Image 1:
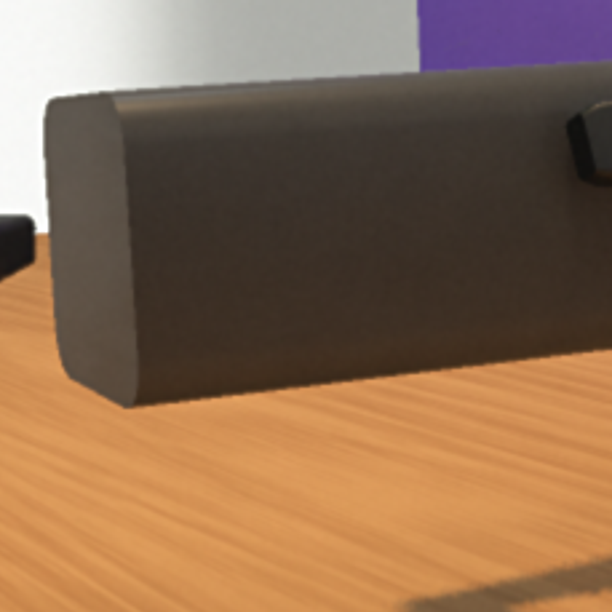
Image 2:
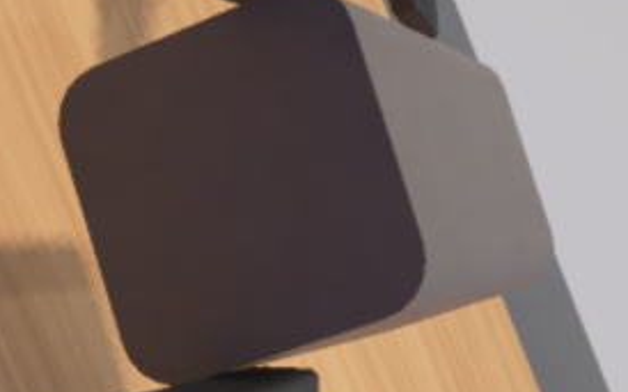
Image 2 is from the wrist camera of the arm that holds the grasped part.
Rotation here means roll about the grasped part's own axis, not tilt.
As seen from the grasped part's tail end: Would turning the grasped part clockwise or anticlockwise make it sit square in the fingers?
clockwise
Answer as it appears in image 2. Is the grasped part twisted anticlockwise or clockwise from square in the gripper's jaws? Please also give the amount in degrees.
anticlockwise, 19°
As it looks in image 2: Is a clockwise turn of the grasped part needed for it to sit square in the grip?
yes
